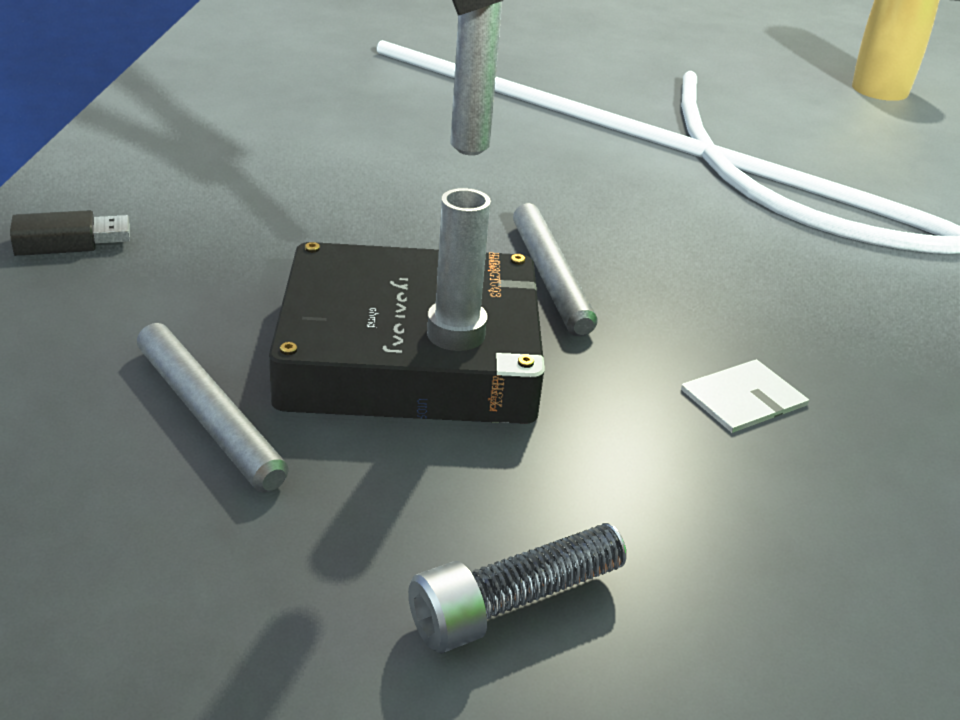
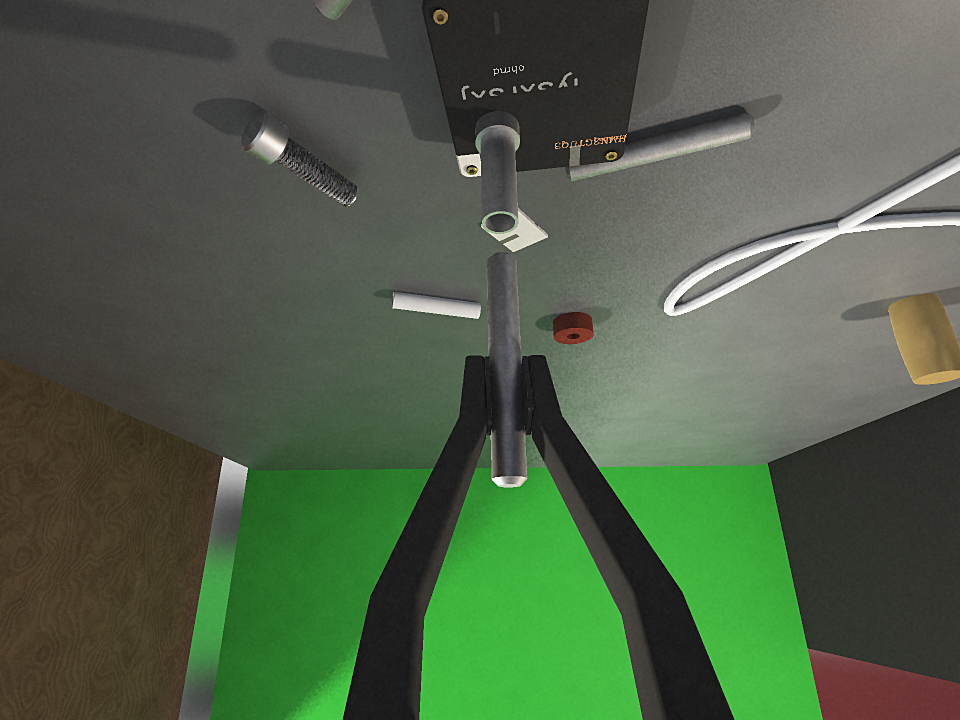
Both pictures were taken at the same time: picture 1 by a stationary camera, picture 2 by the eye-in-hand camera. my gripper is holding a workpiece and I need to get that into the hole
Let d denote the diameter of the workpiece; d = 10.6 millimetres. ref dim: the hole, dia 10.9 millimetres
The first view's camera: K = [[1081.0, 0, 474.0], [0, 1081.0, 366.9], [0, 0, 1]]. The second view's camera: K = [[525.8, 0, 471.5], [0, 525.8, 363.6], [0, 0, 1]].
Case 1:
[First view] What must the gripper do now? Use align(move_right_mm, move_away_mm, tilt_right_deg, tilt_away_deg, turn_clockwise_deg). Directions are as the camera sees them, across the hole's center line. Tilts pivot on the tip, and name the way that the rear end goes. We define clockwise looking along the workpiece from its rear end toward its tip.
align(0.0, 0.0, 0, 0, 0)
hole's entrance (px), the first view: (466, 199)
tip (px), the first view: (469, 150)
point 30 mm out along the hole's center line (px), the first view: (473, 95)
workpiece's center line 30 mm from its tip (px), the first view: (477, 39)
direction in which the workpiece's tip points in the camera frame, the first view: [-0.07, 0.81, 0.58]
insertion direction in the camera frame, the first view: [-0.07, 0.81, 0.58]
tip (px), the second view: (501, 257)
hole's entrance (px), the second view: (500, 223)
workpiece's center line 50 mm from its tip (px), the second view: (506, 391)
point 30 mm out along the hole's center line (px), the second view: (502, 295)
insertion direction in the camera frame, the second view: [-0.01, -0.93, 0.37]
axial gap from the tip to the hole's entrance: 14.6 mm
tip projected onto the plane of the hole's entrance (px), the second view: (500, 223)
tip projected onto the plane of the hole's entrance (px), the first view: (466, 199)
